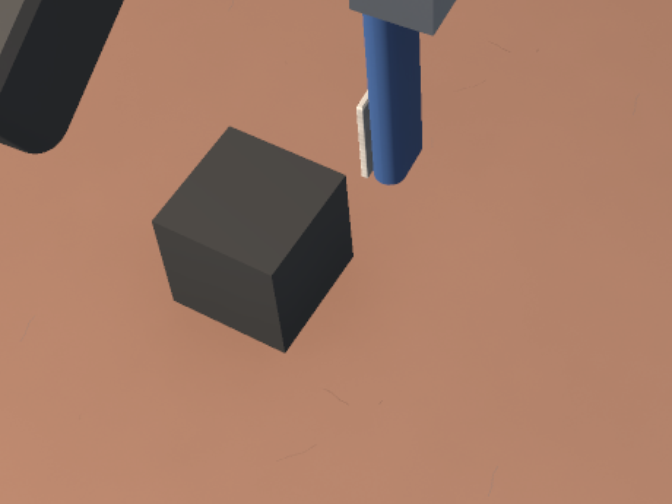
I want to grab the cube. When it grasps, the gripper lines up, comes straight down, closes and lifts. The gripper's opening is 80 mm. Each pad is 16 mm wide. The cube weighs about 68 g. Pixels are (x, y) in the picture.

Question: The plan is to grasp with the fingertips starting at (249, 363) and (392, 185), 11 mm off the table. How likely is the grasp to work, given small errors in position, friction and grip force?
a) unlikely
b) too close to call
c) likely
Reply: c
